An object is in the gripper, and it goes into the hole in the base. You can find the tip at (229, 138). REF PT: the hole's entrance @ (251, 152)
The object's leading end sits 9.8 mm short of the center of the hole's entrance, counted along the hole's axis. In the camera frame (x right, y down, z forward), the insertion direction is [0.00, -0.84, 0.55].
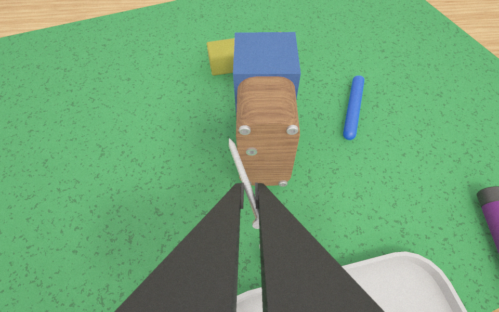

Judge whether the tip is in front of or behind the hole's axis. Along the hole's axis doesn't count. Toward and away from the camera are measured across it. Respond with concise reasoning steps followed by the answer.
Tip at (229, 138), hole at (251, 152)
Gap along the axis ≈ 9.8 mm
Pushed straight in, it lands at (230, 124)
Its miss has a component of 27.1 px toward the viewer
Scale that way ≈ 0.99 px/mm
Offset = 27.1 / 0.99 = 27.4 mm
Answer: In front
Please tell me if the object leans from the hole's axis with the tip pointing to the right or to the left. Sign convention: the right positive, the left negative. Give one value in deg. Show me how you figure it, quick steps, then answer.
Tip at (229, 138)
50 mm back along its center line: (257, 213)
If it were straight, that would be at (225, 228)
The difference has a component of 31.6 px to the right
At about 2.26 px/mm, that's 31.6 / 2.26 = 14.0 mm
Its tail end leans asin(14.0 / 50) = 16° that way, so its tip points to the left
Answer: -16
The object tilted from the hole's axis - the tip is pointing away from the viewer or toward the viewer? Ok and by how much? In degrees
Away, 12°
